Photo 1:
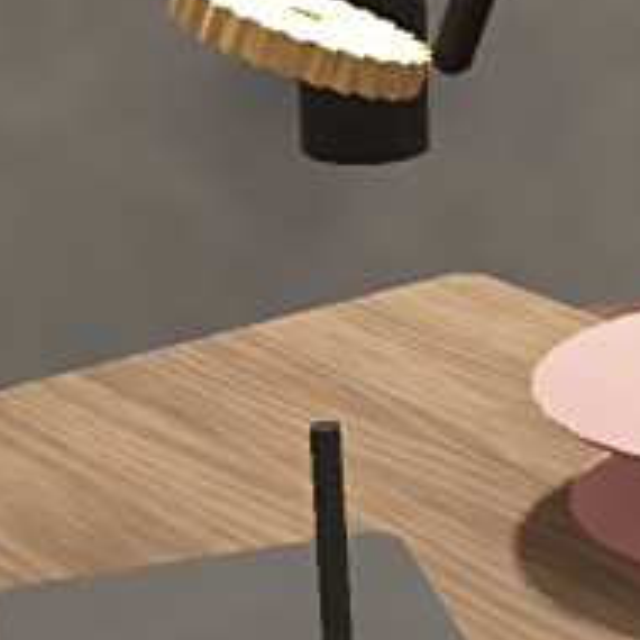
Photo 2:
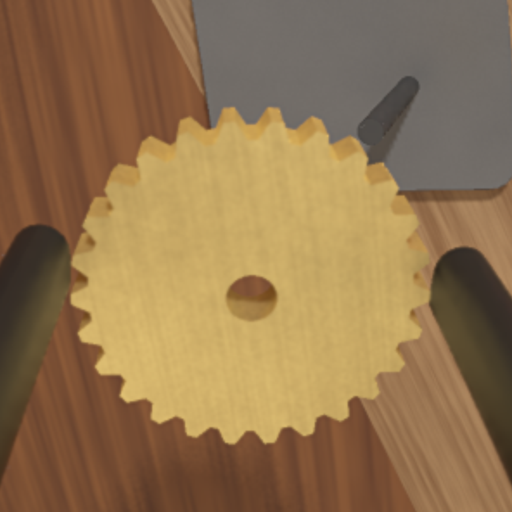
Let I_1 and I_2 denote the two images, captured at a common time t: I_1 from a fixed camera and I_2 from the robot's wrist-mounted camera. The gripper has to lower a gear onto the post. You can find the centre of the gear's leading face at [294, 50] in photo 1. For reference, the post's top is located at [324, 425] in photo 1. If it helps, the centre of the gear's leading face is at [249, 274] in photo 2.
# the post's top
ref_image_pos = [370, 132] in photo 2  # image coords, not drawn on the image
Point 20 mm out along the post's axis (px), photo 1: [318, 325]
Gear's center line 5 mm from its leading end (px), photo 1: [303, 24]
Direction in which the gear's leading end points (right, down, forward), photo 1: [-0.35, 0.91, 0.20]
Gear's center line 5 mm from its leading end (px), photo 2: [251, 291]
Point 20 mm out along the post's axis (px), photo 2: [349, 156]
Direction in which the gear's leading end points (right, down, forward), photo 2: [-0.01, -0.42, 0.91]
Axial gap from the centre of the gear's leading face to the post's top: 72.8 mm
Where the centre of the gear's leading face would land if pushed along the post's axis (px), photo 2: [362, 142]
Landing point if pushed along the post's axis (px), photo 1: [317, 431]
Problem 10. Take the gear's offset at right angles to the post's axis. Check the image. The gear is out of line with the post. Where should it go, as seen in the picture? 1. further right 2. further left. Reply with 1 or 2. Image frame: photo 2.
1
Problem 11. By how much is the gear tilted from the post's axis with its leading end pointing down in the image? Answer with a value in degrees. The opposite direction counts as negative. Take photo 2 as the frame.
-1
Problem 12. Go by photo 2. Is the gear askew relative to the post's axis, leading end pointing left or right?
Left
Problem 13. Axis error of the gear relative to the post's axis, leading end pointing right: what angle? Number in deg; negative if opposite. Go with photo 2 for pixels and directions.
-21
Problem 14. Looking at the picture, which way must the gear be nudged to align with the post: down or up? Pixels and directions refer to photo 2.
Up
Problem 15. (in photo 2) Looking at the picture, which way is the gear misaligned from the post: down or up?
Down
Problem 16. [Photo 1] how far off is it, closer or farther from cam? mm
closer, 2.4 mm
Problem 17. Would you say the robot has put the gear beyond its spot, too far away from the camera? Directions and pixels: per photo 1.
No
